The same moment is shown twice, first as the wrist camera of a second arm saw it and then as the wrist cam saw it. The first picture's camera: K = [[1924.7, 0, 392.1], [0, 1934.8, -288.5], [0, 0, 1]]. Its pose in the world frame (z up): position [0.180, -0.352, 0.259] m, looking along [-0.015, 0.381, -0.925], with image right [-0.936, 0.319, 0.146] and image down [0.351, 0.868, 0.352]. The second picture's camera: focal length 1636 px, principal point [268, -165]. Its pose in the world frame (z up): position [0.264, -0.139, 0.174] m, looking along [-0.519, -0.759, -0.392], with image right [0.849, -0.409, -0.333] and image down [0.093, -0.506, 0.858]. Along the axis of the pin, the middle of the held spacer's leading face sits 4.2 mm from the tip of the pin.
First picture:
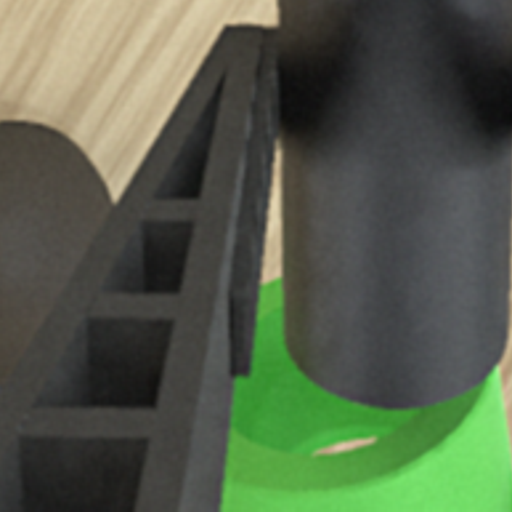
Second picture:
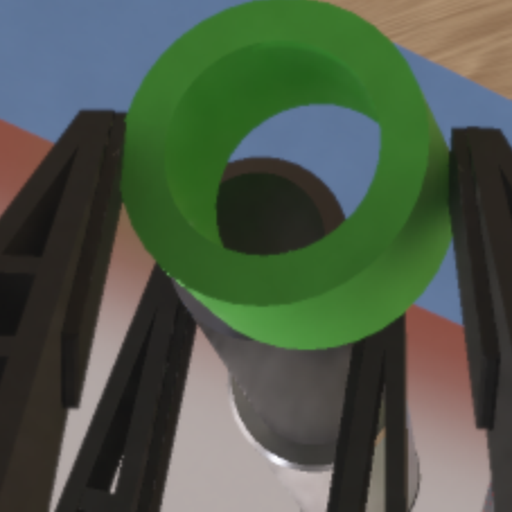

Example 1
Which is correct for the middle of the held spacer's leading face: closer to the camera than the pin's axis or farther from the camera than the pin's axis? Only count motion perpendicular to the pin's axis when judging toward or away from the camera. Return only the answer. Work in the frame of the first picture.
Farther

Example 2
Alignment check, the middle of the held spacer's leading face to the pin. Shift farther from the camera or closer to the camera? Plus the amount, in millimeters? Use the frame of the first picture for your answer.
Closer, 3.1 mm

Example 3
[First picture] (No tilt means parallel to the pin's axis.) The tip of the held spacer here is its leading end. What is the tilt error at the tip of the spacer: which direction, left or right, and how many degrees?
Left, 8°

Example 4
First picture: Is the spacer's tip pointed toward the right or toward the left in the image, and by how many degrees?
Toward the left, 8°
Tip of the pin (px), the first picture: [395, 350]
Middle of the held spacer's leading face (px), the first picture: [330, 368]
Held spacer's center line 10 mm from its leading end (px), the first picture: [350, 474]
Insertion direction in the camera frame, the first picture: [0.01, -0.93, -0.38]
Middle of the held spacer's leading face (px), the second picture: [313, 201]
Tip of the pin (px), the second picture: [255, 240]
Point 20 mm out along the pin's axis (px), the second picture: [226, 171]
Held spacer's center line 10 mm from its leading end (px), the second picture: [284, 163]
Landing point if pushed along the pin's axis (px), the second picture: [317, 214]
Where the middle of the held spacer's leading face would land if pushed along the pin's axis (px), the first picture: [329, 320]

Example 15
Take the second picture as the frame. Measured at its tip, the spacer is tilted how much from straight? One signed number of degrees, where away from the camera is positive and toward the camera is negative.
-4°

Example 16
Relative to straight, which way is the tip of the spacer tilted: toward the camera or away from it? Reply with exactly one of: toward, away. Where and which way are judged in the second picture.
toward

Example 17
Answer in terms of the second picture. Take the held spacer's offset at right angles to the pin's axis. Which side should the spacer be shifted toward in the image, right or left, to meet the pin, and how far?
Left, 5.6 mm

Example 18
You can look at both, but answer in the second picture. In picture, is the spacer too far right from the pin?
Yes
